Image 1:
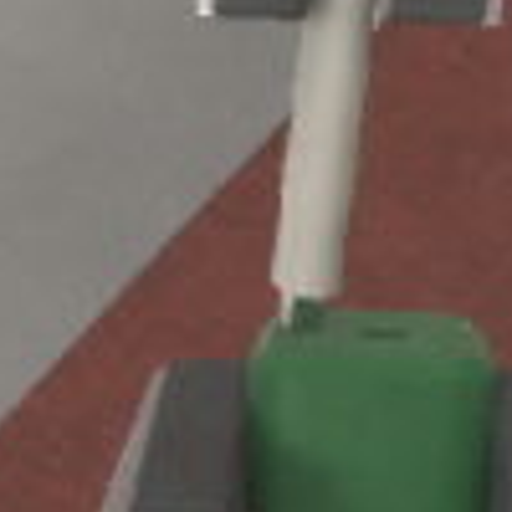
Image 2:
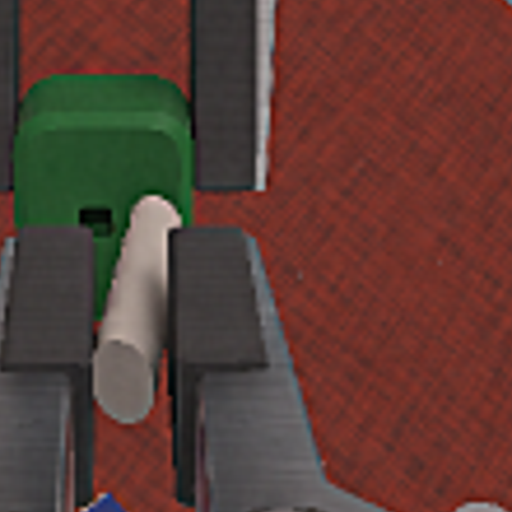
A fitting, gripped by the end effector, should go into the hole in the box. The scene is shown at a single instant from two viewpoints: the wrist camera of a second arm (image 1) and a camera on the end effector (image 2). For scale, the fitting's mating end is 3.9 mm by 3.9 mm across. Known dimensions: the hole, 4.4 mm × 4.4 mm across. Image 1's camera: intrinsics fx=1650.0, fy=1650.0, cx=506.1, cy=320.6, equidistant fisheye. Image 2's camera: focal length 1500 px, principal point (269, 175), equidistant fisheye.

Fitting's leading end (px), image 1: (300, 327)
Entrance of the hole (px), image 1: (383, 333)
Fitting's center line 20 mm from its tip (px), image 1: (324, 129)
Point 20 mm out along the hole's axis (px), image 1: (390, 132)
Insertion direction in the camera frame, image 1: [-0.05, 0.99, 0.16]
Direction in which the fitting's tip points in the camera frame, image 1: [-0.15, 0.95, 0.29]
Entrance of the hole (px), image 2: (95, 222)
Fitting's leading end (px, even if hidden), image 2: (159, 221)
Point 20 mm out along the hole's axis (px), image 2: (93, 294)
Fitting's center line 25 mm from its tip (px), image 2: (144, 286)
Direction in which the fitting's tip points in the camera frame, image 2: [0.00, -0.26, 0.96]
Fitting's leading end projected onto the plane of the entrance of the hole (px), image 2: (159, 220)
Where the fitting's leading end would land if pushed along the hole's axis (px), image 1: (300, 331)
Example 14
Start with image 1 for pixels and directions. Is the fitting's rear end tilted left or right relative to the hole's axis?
Right
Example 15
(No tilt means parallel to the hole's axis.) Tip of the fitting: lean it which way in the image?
Right
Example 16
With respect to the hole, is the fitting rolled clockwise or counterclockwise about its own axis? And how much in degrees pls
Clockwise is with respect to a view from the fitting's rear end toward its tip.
Can't tell exactly from this view: probably between 3° clockwise and 38° counterclockwise. A closer look or another angle would help.
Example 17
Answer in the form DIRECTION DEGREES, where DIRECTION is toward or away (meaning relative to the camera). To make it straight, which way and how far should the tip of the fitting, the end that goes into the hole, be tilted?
toward 8
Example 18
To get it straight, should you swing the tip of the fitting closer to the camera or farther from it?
closer
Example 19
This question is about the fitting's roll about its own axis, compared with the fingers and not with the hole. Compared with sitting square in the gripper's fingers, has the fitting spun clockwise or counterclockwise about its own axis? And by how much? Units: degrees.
Unclear from this view: somewhere between 7° counterclockwise and 47° counterclockwise. A closer look or another angle would help.
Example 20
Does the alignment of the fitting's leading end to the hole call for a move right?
Yes
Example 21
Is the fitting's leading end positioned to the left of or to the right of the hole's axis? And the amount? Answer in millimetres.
8.2 mm left
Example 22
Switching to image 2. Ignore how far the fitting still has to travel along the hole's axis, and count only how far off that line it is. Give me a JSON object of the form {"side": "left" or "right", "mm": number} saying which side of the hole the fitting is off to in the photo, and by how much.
{"side": "right", "mm": 8.2}
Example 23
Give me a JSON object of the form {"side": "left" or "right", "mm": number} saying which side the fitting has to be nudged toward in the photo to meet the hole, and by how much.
{"side": "left", "mm": 8.2}
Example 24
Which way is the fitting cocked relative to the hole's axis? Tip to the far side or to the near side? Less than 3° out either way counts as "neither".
Far side
